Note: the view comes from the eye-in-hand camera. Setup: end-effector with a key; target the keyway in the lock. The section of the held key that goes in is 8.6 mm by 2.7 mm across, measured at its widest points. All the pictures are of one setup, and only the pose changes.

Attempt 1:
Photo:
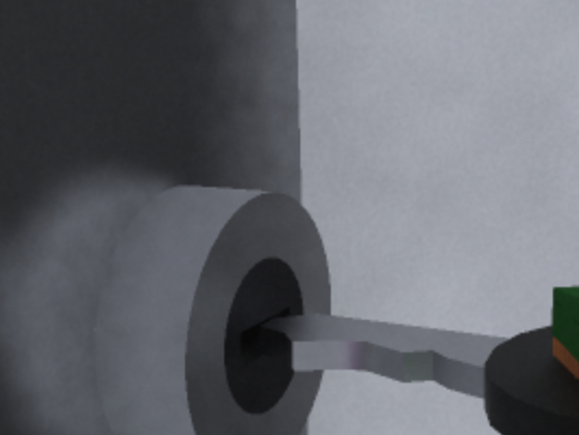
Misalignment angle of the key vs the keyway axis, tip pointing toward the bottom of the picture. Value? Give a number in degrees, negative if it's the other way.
0.0

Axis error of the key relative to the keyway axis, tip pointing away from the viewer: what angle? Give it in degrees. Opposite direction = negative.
0.0

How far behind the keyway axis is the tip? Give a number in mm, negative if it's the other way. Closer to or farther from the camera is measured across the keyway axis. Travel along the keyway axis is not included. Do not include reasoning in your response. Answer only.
0.0
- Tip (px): (267, 336)
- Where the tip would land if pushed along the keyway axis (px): (265, 335)

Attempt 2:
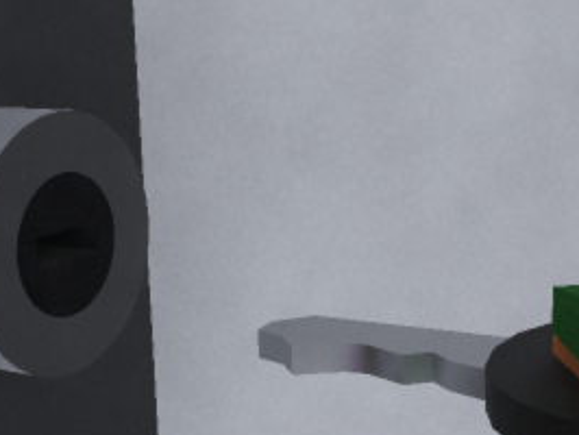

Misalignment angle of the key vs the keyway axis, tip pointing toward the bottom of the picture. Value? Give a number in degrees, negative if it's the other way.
+1.3

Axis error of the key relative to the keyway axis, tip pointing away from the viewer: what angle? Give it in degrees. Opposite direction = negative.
-2.1

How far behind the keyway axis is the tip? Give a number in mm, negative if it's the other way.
+3.2
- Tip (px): (265, 339)
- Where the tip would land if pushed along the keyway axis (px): (79, 310)

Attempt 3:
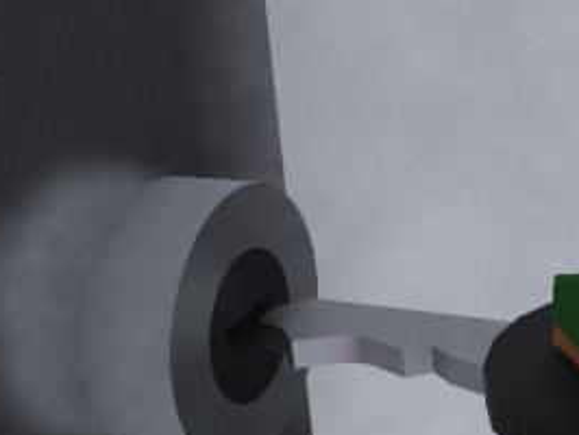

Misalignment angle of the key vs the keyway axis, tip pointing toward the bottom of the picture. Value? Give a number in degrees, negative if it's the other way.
0.0

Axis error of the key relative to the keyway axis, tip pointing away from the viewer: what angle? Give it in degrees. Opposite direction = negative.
0.0

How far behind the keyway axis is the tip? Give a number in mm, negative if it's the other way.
+0.1
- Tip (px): (267, 327)
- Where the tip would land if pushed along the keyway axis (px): (252, 325)
